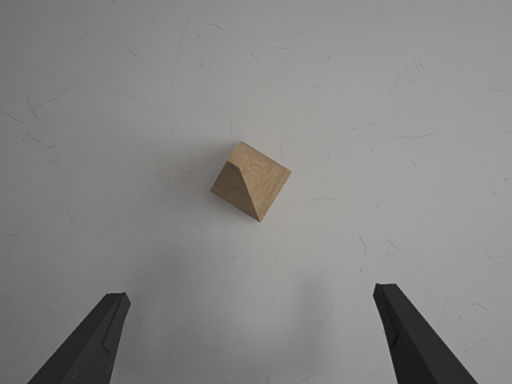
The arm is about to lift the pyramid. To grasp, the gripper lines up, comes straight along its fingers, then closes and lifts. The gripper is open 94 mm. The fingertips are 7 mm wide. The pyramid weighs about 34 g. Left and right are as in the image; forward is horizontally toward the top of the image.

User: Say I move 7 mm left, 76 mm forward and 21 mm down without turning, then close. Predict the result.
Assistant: It's held firmly, and lifts cleanly.

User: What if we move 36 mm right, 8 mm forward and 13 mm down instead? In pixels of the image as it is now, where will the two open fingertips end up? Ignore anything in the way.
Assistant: (224, 270) and (449, 261)

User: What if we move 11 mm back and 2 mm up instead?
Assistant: (125, 328) and (376, 321)

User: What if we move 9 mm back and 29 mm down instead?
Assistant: (155, 299) and (353, 292)

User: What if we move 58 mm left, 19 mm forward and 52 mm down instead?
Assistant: (72, 235) and (236, 229)

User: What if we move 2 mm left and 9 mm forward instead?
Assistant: (124, 274) and (368, 265)

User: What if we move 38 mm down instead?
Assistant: (162, 276) and (347, 270)

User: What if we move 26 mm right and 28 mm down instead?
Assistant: (208, 281) and (409, 274)
